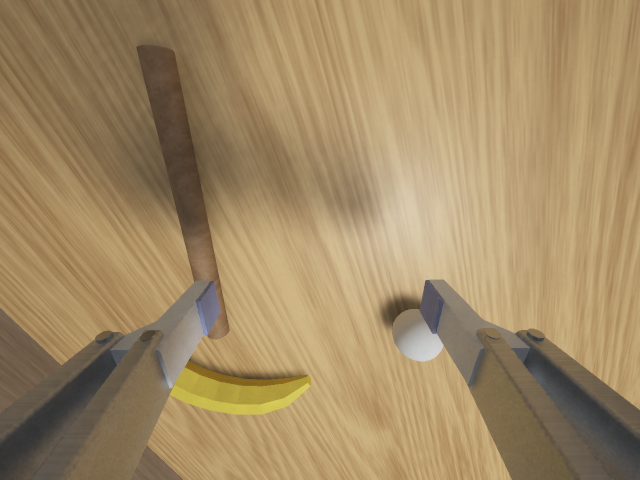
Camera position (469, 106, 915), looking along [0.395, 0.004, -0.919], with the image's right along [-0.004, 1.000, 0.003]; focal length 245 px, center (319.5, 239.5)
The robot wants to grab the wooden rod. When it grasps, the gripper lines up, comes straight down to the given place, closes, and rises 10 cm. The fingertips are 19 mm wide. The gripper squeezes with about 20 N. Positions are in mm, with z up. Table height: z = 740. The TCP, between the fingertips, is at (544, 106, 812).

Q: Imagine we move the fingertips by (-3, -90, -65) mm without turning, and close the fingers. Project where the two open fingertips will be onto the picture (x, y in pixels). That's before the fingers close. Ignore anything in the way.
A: (129, 239) and (268, 238)

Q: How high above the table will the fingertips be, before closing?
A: 7 mm

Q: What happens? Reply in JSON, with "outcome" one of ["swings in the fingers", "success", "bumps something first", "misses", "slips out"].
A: {"outcome": "success"}

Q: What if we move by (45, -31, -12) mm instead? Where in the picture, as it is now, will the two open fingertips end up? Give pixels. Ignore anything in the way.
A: (187, 344) and (353, 343)

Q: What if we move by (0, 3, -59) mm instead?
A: (252, 247) and (394, 246)

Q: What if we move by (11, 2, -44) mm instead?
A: (248, 271) and (398, 270)

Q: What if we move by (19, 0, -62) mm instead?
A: (252, 268) and (386, 267)

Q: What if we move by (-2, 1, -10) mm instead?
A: (225, 281) and (417, 280)

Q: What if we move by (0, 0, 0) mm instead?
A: (217, 296) and (421, 295)

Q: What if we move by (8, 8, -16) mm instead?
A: (244, 291) and (423, 290)
